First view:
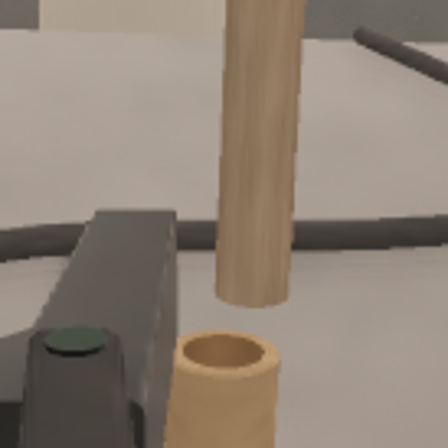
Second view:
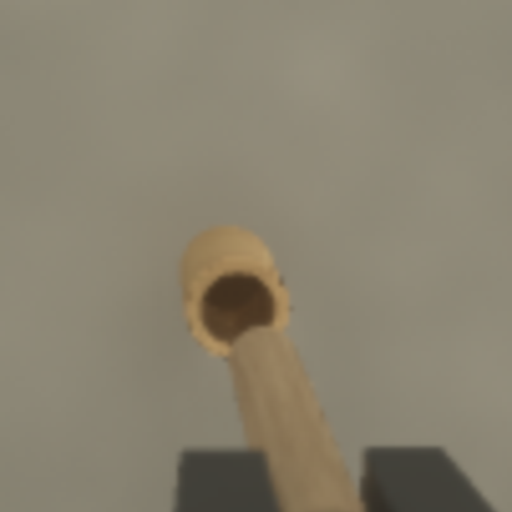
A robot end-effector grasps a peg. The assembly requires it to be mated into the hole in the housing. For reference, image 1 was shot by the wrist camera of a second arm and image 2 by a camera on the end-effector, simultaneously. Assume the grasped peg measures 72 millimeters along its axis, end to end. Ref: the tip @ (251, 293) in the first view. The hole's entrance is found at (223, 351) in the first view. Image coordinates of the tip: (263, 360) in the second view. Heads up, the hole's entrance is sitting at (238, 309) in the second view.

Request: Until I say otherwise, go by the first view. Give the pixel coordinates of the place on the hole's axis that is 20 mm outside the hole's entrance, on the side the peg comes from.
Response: (229, 207)
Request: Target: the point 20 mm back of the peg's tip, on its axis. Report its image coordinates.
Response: (258, 142)
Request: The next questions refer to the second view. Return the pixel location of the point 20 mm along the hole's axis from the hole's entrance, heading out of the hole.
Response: (248, 342)
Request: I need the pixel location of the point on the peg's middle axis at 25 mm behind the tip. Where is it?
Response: (280, 411)
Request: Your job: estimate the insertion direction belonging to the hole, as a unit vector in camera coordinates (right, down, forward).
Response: [0.00, -0.28, 0.96]
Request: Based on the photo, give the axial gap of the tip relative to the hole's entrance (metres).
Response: 0.010
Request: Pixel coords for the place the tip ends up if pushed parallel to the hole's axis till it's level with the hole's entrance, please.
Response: (257, 342)
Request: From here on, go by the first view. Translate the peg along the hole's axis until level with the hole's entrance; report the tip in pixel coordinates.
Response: (248, 366)
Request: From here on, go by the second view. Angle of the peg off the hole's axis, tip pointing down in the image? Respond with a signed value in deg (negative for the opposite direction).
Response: 0
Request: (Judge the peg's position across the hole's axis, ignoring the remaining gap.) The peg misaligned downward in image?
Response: Yes
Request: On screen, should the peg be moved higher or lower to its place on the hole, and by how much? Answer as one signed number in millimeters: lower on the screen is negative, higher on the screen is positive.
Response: +5 mm
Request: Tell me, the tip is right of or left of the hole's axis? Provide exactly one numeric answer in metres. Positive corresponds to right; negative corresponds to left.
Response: 0.003
